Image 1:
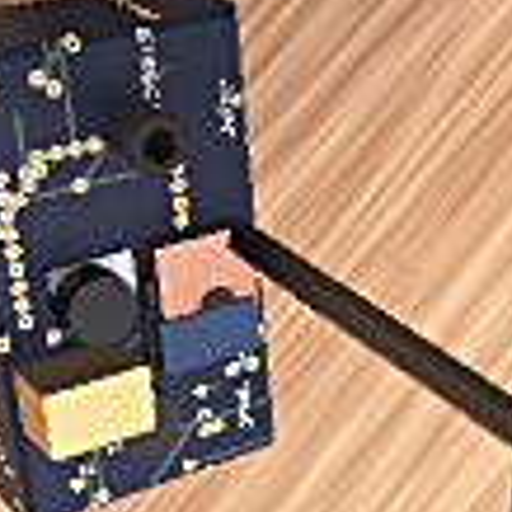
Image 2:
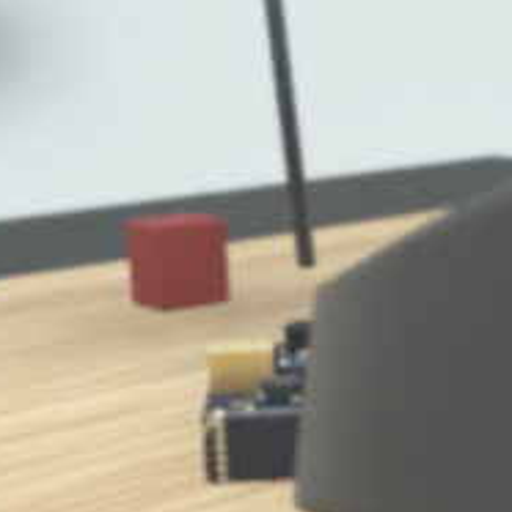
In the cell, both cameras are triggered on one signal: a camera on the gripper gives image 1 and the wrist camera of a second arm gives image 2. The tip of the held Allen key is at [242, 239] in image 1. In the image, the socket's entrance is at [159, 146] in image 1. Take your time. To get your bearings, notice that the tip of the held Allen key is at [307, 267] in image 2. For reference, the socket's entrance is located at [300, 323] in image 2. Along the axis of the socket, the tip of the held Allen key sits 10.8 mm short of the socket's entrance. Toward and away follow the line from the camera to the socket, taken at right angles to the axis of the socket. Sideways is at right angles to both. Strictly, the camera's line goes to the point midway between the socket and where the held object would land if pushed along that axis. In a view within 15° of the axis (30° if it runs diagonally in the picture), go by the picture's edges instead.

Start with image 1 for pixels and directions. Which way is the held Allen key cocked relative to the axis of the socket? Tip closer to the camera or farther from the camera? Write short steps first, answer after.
If it were straight, the held Allen key would be seen about 36° from end-on
It's seen about 29° from end-on
Its back end leans 36 - 29 = 7° closer to the camera, so its tip points farther from the camera
Answer: farther
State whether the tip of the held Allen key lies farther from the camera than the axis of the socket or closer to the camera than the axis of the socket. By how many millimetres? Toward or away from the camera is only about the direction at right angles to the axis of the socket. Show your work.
Image 1: tip at [242, 239], socket at [159, 146]
Image 2: tip at [307, 267], socket at [300, 323]
Let g be the gap along the axis, d the offset away from image 1's camera, and s the offset downward in image 1
s ≈ 2.4 mm
In image 1 it looks 9.8 mm out along the axis: 0.54 g + 0.84 d - 0.01 s = 9.8
In image 2 it looks 9.4 mm out along the axis: 0.98 g - 0.15 d - 0.15 s = 9.4
Solving: g = 10.7 mm, d = 4.8 mm
Answer: 4.8 mm farther
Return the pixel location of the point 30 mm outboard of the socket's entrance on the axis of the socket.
[342, 273]
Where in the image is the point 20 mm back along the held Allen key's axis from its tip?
[349, 312]
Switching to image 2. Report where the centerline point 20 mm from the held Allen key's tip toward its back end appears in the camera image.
[292, 149]
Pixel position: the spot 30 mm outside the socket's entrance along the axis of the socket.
[292, 151]
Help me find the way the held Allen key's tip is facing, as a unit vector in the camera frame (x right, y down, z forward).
[0.11, 0.98, 0.16]
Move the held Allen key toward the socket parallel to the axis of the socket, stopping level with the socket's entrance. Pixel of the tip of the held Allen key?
[310, 329]
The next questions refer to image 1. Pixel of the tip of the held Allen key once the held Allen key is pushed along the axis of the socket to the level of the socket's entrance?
[182, 196]
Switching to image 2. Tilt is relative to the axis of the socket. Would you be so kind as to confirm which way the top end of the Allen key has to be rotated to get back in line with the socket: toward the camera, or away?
Toward
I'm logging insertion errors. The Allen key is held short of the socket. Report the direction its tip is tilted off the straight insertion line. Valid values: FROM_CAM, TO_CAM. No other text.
TO_CAM
